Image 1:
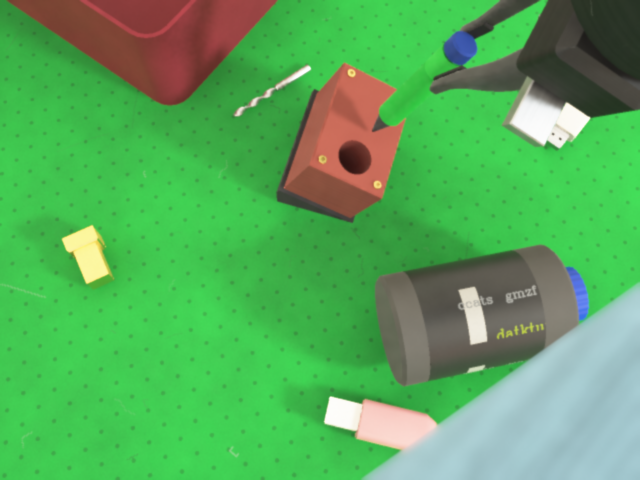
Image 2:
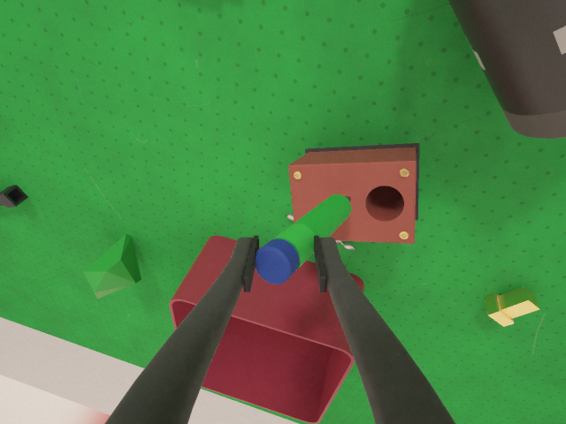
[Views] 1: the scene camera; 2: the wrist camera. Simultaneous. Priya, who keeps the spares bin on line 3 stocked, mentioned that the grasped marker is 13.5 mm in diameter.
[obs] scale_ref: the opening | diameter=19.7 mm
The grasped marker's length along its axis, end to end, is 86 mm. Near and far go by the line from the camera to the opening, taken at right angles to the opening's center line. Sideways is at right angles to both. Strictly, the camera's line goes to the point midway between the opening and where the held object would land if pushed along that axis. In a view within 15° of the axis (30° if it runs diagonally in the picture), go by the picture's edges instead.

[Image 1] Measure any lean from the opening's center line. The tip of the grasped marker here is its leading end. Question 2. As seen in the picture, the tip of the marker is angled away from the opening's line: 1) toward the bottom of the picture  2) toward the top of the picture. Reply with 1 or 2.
1
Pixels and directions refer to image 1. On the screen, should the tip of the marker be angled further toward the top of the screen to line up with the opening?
Yes
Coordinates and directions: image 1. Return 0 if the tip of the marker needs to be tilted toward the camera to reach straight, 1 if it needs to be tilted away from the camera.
1
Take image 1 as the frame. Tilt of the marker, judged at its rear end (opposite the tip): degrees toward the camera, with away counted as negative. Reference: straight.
-7.4°
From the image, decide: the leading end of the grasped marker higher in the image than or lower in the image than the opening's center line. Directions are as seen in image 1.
higher
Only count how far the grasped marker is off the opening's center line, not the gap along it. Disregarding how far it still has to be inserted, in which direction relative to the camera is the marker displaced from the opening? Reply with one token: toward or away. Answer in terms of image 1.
away
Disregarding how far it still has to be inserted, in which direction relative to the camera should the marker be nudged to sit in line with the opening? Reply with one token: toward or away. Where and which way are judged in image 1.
toward
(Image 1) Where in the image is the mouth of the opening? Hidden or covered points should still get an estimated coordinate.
(355, 157)
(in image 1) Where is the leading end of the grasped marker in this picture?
(372, 131)
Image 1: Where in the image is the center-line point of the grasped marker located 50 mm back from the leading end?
(422, 84)
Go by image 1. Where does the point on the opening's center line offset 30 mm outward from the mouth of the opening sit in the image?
(379, 138)
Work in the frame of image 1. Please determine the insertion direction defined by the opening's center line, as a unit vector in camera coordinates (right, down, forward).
[-0.36, 0.22, 0.91]
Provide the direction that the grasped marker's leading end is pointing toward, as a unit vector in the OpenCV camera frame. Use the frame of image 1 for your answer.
[-0.42, 0.33, 0.85]
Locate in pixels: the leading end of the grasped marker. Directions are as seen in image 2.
(349, 197)
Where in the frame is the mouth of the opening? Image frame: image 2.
(384, 203)
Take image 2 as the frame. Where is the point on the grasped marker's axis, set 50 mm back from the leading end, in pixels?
(313, 229)
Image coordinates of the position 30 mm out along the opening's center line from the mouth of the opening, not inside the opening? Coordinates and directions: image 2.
(379, 223)
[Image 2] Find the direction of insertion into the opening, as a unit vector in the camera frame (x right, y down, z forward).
[0.31, -0.33, 0.89]
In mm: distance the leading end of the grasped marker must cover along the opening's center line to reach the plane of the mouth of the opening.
3 mm
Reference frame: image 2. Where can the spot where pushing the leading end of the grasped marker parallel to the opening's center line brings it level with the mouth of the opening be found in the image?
(350, 196)
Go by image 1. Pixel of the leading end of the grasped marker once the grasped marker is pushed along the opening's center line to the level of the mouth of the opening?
(370, 132)
